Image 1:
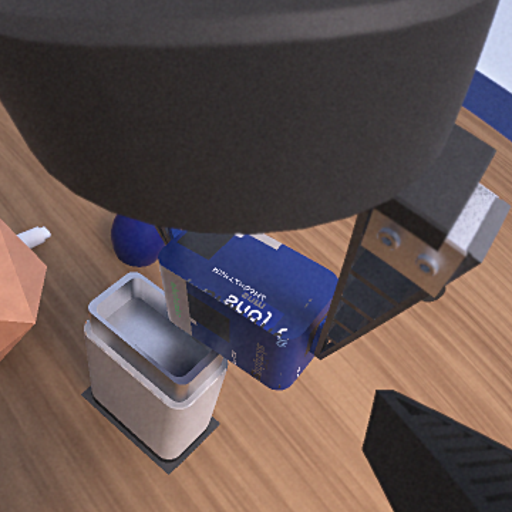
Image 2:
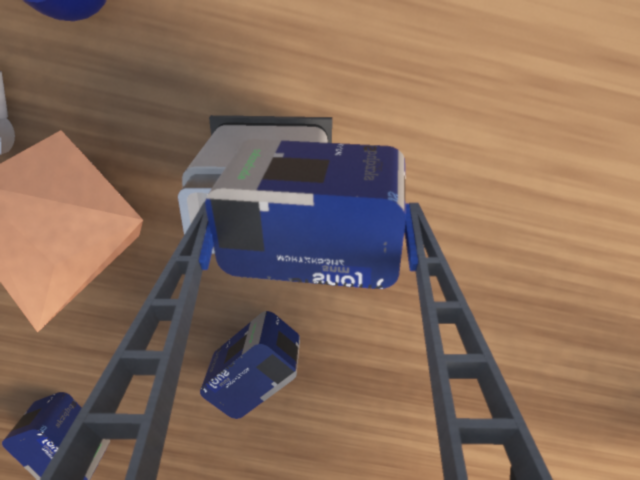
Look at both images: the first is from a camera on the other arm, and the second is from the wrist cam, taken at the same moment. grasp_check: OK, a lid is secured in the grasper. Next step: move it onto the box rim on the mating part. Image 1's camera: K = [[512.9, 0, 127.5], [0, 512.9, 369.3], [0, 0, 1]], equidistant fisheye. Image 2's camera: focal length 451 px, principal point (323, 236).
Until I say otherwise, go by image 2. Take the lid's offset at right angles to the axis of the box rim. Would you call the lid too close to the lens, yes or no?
Yes
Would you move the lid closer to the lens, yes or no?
No
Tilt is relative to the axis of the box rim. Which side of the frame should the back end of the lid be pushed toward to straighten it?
Right
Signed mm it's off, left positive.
-22.7 mm
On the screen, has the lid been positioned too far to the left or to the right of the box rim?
It has been positioned too far to the right.
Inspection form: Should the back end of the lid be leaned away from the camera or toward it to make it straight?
The back end should be leaned 8° toward the camera.
